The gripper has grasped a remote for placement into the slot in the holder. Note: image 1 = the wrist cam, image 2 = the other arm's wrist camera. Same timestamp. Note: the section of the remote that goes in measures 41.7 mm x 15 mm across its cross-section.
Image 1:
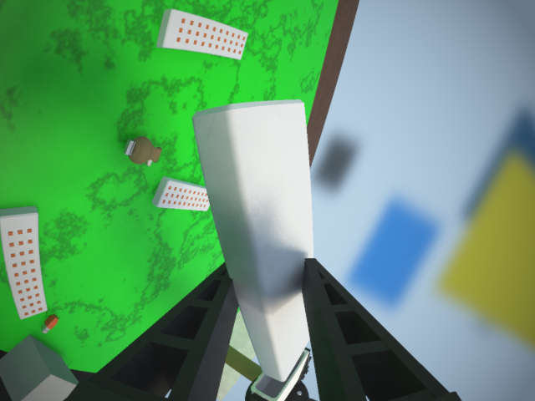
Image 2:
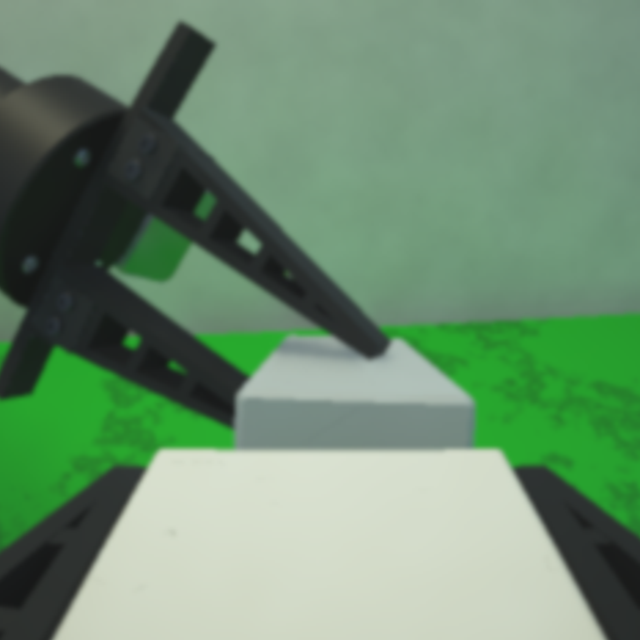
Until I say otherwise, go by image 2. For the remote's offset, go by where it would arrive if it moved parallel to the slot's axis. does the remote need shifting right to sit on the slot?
no

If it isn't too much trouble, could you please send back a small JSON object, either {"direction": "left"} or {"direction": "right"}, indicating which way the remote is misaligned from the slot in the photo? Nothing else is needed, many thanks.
{"direction": "right"}

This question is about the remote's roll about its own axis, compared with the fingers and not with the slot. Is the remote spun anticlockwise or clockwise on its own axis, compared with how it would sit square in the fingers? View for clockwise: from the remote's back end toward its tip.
Clockwise

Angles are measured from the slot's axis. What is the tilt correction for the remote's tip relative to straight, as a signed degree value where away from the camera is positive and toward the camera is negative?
+9°

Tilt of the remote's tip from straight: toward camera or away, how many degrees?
Toward, 9°

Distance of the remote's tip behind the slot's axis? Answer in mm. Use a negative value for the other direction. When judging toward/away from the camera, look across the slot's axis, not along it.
-1.5

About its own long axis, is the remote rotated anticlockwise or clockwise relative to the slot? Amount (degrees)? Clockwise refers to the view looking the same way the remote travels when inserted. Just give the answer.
Anticlockwise, 2°
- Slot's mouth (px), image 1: (281, 369)
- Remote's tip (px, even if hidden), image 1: (289, 352)
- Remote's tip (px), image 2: (355, 436)
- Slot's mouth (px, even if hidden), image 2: (329, 518)
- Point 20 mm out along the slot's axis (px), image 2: (329, 462)
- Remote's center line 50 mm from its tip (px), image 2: (349, 394)
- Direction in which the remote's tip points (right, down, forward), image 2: [0.00, 0.03, -1.00]
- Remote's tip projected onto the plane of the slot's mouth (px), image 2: (362, 507)
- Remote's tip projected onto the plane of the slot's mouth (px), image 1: (286, 366)

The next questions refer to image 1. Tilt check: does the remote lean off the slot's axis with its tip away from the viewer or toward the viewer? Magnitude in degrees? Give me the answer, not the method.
Toward, 4°

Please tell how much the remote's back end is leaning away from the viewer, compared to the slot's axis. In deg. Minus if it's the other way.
4
